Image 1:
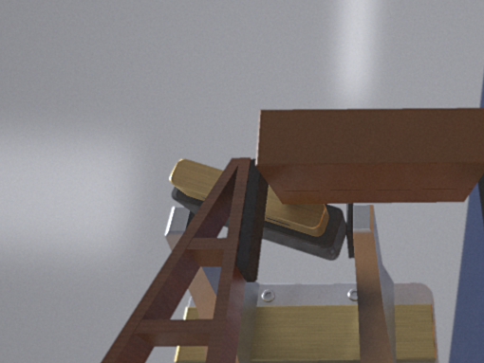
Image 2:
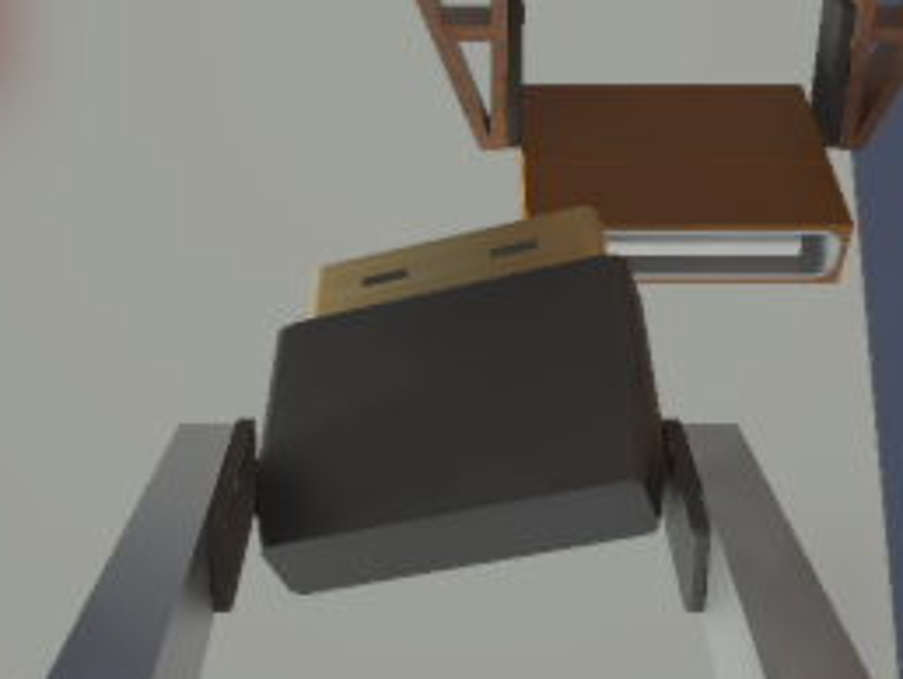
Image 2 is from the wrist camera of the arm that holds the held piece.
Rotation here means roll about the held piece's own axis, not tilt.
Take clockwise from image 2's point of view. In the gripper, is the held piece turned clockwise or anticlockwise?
anticlockwise

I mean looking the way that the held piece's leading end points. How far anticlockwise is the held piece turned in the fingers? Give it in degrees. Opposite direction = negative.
18

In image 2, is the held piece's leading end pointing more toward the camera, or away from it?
away
